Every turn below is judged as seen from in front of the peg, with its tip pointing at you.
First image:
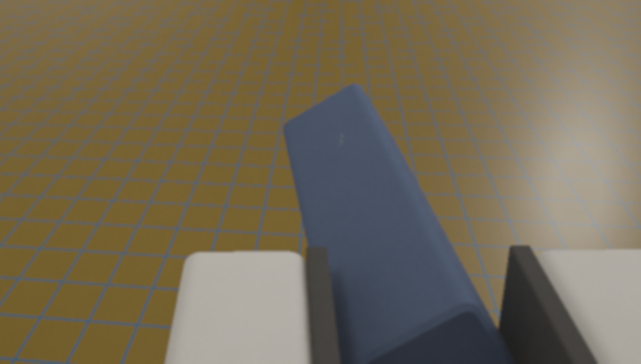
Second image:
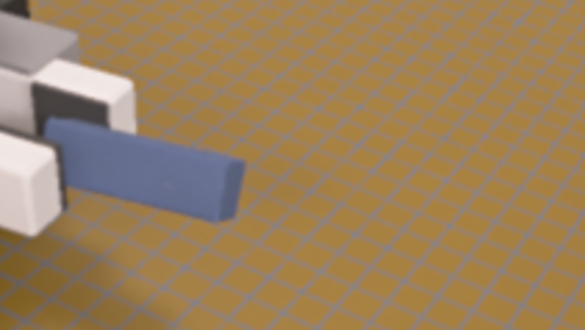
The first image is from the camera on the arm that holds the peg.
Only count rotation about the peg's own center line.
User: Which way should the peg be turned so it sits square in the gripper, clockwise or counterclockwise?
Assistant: Counterclockwise

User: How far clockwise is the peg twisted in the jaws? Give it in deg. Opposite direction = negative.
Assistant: 30.5
